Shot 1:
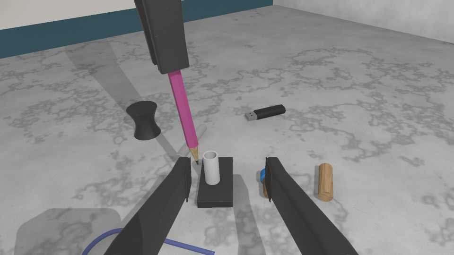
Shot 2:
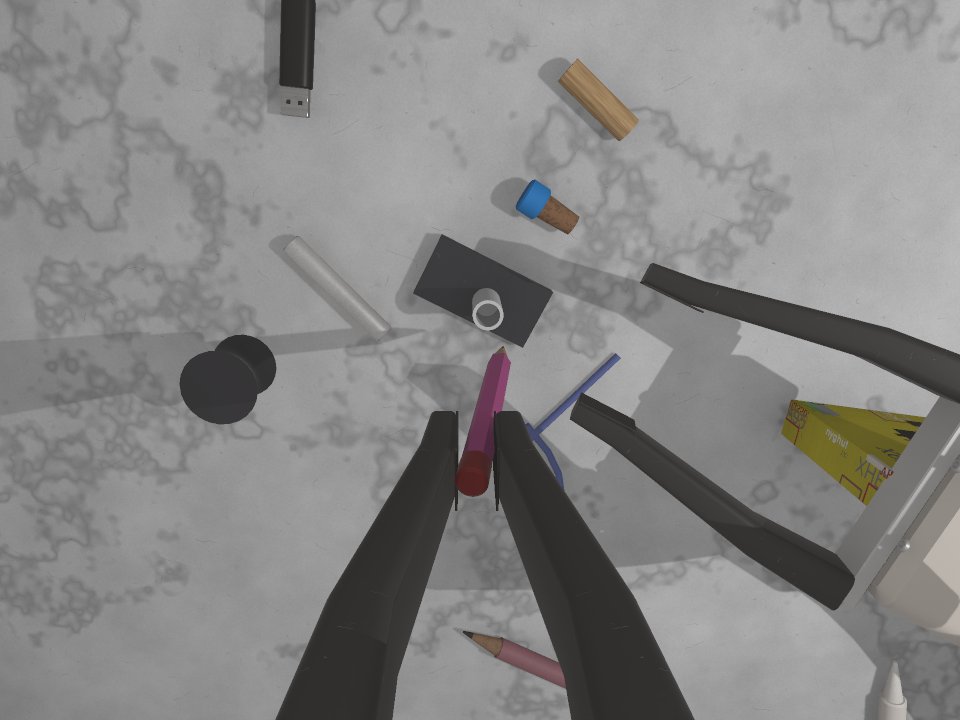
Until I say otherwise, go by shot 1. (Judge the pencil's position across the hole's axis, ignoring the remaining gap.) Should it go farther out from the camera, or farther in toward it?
Farther out from the camera, 11 mm.
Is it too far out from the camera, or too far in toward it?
Too far in toward the camera, 11 mm.
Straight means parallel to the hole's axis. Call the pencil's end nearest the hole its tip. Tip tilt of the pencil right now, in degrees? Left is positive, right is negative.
-6°
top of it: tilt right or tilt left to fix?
right
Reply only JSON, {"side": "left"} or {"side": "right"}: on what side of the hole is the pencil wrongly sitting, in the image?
{"side": "left"}
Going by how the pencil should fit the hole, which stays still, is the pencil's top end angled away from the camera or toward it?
The top end is angled 6 degrees away from the camera.
